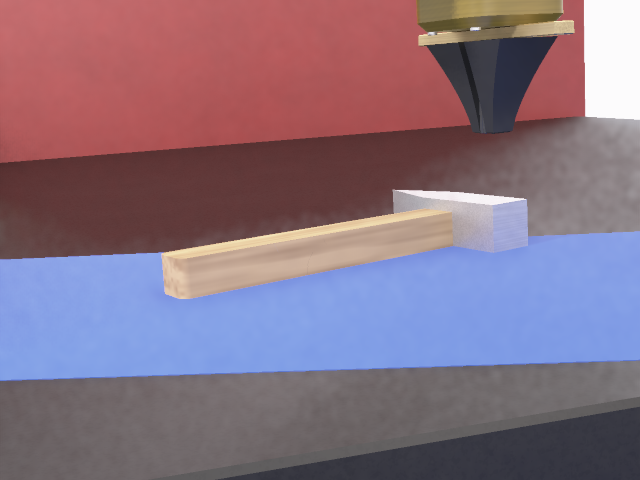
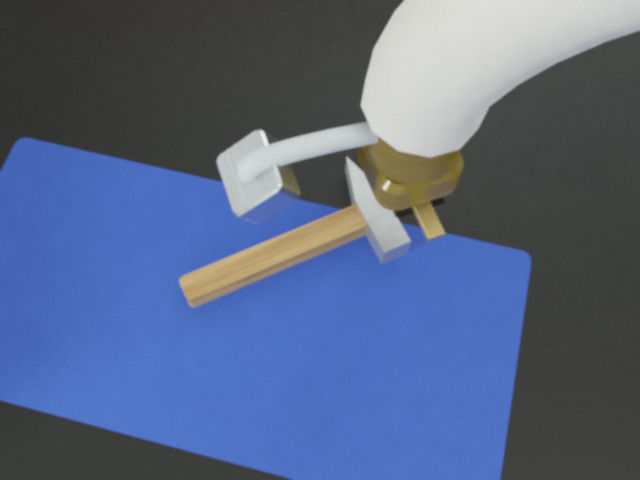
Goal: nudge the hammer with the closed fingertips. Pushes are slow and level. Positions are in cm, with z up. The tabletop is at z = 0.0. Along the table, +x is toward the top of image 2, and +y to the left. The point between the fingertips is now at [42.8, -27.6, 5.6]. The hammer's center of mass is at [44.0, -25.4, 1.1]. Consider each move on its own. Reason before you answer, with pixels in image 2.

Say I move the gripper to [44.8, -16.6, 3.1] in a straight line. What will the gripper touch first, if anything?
Path of the gripper's tip: [398, 206] to [256, 199]
Height above the table: 5.6 cm to 3.1 cm
Nothing is in the way.
Answer: Nothing

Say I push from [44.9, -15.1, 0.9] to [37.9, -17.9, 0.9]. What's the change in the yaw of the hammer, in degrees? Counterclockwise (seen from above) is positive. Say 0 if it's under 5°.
Center of mass: [365, 219]
Path: [240, 211] to [272, 291]
Looking along the push, its line passes 9.2 cm right of the center of mass.
Pushing on the right turns it counterclockwise.
Answer: 28

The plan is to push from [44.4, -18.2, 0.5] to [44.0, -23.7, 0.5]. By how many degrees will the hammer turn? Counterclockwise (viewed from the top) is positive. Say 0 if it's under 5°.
Center of mass: [365, 219]
Path: [277, 218] to [345, 223]
Looking along the push, its line passes 0.2 cm right of the center of mass.
The fingertip meets that side 61° from head-on, so it slides along it, and the force ends up right of the center of mass.
That turns it counterclockwise.
Answer: 26

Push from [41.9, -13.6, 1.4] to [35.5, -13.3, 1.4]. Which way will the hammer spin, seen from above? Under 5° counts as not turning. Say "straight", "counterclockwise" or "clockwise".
Center of mass: [365, 219]
Path: [219, 241] to [210, 318]
Looking along the push, its line passes 11.7 cm right of the center of mass.
Pushing on the right turns it counterclockwise.
Answer: counterclockwise
